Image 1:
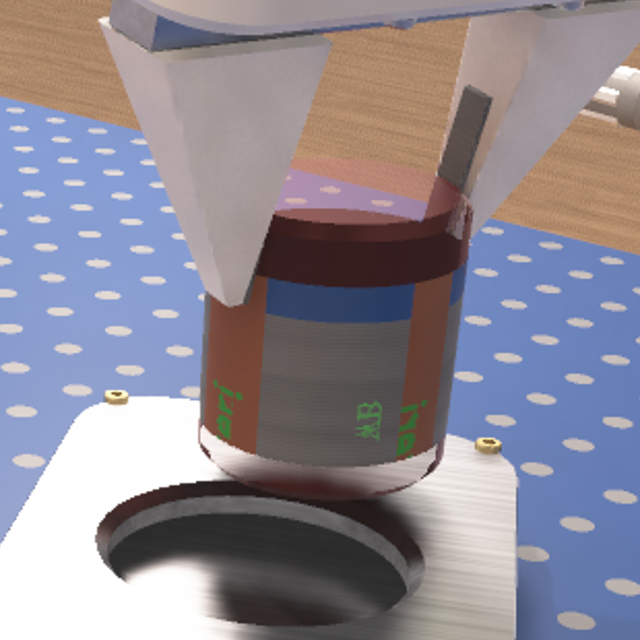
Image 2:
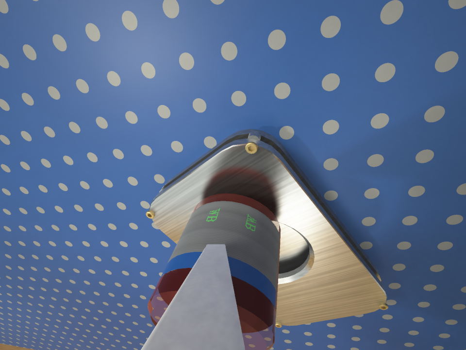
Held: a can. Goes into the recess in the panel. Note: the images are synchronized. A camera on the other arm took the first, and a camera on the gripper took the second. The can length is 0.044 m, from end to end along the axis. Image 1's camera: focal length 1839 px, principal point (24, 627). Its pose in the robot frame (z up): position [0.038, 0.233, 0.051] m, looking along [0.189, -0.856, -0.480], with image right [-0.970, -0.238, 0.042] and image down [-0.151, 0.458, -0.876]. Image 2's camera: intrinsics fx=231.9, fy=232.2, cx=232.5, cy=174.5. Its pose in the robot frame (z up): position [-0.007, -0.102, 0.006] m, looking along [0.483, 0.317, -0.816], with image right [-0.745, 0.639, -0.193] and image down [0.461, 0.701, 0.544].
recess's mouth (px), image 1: (259, 547)
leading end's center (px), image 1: (318, 453)
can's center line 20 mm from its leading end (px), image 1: (328, 339)
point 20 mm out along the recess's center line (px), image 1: (272, 427)
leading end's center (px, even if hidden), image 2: (235, 224)
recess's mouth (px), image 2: (263, 255)
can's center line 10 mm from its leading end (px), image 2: (231, 242)
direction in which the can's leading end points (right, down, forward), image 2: [0.21, -0.57, 0.79]
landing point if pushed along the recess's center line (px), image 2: (237, 216)
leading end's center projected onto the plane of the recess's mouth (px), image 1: (314, 483)
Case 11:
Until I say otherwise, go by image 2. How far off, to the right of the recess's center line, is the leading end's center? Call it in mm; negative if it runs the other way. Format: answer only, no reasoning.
-15.3
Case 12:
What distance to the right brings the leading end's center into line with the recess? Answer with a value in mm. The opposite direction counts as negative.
15.3
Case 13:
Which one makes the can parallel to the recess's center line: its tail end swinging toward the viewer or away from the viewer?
toward
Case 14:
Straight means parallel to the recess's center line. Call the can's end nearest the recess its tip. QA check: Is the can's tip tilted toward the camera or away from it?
The tip is tilted 2° toward the camera.
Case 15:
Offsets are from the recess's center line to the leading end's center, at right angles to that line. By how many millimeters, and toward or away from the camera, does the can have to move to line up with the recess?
23.6 mm away from the camera.
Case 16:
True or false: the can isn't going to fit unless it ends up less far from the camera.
False
